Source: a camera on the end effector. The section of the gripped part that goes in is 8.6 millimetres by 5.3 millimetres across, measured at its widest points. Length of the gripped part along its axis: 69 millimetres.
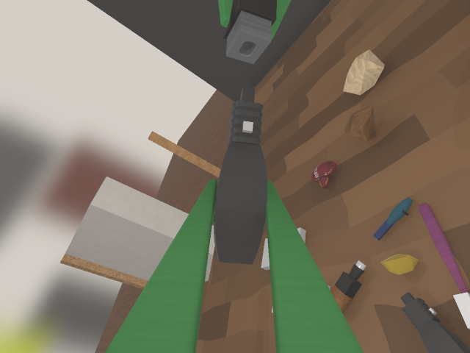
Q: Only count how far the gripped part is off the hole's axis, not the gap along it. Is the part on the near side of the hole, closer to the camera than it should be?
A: Yes
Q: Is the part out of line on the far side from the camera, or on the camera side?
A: On the camera side, 1 mm.
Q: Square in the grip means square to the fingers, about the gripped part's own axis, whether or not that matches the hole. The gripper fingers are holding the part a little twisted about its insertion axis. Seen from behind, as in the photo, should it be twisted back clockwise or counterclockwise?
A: Counterclockwise
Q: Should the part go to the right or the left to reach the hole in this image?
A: The left
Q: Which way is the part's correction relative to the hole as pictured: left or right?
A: Left
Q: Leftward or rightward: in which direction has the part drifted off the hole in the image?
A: Rightward
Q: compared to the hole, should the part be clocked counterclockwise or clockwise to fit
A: clockwise
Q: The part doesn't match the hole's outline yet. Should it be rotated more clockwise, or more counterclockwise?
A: It should be rotated more clockwise.
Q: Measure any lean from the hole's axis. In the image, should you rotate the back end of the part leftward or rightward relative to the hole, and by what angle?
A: Rightward, 2°
